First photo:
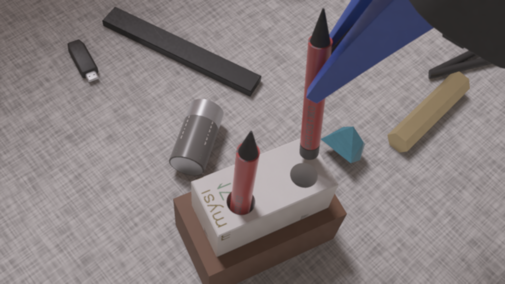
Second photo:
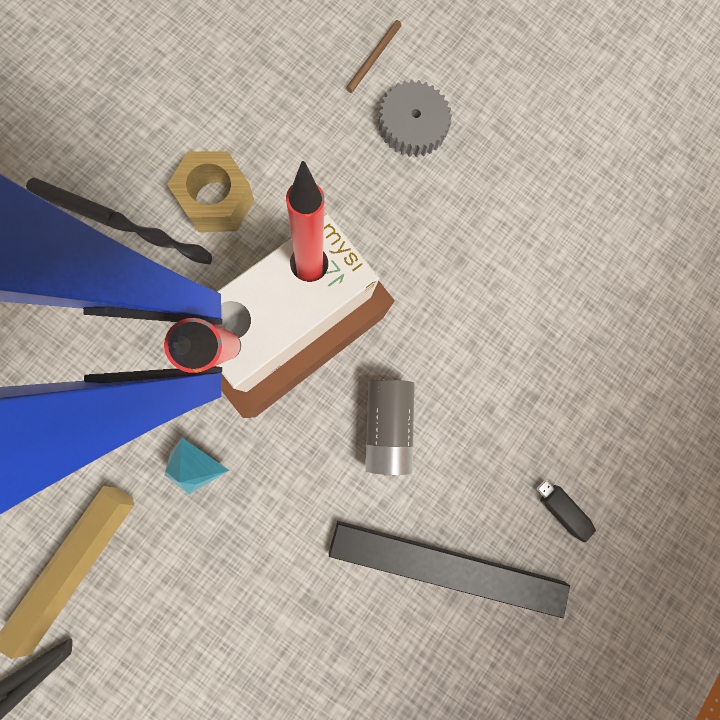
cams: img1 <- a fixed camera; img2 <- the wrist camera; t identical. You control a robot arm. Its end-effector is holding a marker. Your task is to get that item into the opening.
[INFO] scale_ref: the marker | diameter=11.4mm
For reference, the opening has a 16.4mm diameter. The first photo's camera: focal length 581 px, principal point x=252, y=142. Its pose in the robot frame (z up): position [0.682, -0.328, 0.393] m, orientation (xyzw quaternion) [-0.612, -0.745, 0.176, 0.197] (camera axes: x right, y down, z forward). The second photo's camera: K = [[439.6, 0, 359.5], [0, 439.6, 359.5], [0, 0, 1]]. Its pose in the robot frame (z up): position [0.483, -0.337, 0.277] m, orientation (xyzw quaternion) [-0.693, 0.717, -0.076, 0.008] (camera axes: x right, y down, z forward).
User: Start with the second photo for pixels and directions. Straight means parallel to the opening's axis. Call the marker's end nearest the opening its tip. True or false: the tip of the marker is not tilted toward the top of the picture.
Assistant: False
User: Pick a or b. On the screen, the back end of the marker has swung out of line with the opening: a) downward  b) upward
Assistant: a
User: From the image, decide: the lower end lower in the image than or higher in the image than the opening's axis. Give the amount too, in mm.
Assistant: Lower, 11 mm
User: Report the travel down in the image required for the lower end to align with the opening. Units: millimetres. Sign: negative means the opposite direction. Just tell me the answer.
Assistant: -11
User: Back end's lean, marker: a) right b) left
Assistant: a
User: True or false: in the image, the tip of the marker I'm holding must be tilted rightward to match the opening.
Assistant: True
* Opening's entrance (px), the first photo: x=303, y=175
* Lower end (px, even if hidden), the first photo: x=308, y=153
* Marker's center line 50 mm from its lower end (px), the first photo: x=315, y=92
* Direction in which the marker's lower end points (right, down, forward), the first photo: [0.01, 0.64, 0.76]
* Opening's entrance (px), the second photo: x=230, y=320
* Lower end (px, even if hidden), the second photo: x=226, y=345
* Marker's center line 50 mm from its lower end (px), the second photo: x=211, y=345
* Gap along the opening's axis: 6 mm
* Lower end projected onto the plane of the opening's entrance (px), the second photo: x=229, y=347
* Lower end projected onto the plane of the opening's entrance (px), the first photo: x=307, y=158
